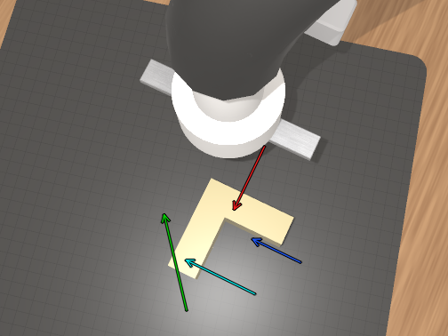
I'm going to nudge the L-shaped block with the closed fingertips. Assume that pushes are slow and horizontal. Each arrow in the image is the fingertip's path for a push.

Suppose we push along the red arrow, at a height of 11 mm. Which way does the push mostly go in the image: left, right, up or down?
down

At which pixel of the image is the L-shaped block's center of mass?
(225, 225)

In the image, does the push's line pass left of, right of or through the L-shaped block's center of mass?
Through it

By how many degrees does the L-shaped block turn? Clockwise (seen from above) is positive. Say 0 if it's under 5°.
0
